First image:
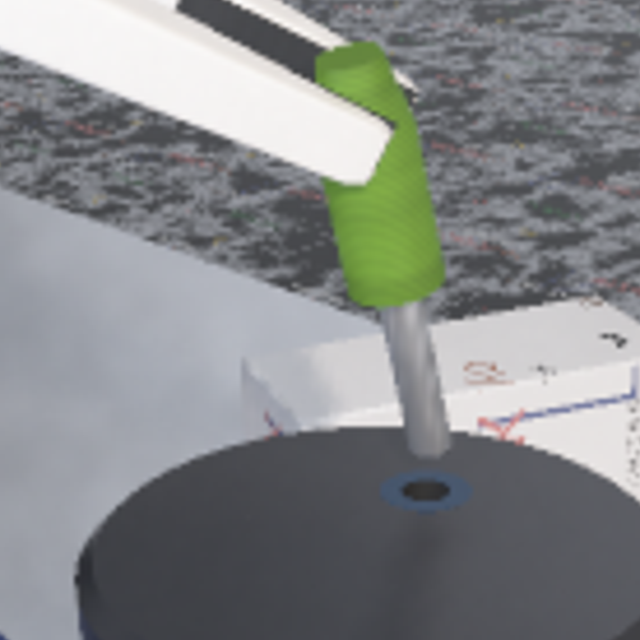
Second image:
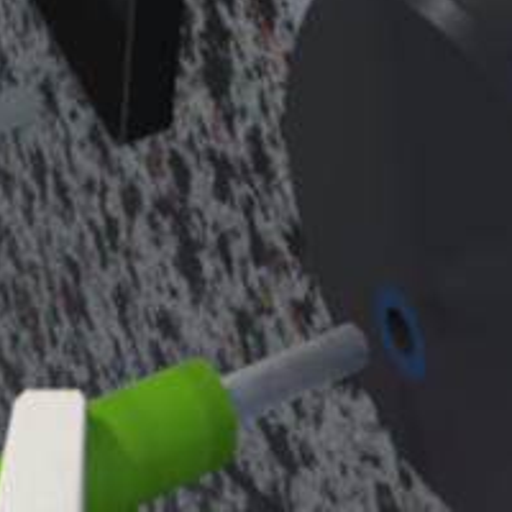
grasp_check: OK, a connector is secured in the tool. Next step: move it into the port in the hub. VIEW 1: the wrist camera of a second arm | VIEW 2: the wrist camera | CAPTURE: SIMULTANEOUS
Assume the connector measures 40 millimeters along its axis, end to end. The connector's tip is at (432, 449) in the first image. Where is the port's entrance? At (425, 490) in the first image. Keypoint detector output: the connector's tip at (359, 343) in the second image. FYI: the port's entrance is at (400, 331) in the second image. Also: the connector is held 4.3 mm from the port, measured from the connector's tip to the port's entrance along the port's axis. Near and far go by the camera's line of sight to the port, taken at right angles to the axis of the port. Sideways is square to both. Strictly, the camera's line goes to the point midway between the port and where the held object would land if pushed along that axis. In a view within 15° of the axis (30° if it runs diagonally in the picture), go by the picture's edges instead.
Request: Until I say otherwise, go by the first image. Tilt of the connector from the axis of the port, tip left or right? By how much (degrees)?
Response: Right, 9 degrees

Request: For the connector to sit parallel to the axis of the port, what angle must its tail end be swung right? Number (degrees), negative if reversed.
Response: 9

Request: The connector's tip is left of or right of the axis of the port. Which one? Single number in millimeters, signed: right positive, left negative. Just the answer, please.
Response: 0.6

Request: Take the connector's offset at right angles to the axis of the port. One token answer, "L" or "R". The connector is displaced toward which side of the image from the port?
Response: R

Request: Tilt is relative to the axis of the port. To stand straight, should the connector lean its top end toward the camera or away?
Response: away
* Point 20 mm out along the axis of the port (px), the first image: (420, 290)
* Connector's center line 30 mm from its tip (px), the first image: (370, 161)
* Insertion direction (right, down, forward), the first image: [0.10, 0.93, 0.35]
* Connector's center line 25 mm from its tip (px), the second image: (139, 441)
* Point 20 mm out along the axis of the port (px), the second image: (216, 415)
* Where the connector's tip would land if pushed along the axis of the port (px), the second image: (396, 326)
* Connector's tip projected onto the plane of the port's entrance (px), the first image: (432, 491)

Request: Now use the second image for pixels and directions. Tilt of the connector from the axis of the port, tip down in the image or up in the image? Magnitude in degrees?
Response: 0 degrees
